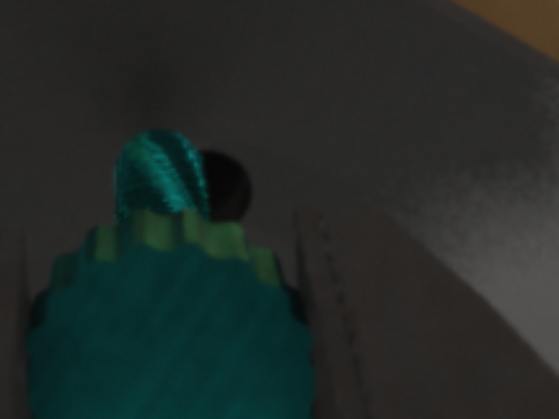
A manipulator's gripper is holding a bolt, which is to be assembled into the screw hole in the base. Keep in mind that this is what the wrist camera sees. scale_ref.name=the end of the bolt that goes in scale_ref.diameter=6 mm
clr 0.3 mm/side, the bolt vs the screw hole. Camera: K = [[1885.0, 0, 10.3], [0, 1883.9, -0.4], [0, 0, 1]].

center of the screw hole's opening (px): (205, 192)
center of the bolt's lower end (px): (158, 168)
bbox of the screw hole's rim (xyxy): [159, 150, 252, 234]
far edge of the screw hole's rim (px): (210, 234)
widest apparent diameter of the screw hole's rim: 93 px
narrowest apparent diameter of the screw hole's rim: 84 px
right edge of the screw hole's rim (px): (252, 188)
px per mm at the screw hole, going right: 13.9
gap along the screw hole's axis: 5.0 mm
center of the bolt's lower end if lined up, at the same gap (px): (209, 222)
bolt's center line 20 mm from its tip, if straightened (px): (169, 305)
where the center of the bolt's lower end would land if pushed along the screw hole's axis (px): (156, 140)

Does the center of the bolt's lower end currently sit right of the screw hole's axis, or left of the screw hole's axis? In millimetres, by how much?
left, 3.1 mm

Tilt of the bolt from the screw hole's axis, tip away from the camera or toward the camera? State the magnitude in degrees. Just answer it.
away, 9°

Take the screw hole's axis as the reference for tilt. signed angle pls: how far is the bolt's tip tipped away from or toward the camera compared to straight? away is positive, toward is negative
+9°

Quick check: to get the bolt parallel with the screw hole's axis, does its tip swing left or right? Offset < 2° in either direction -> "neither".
neither

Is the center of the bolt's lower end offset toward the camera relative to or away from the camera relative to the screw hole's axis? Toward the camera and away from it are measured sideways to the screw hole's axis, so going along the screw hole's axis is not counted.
toward

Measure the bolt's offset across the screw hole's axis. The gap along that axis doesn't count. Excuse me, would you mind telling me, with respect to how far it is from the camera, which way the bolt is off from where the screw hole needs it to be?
Too near the camera
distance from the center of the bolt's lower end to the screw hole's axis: 5.4 mm
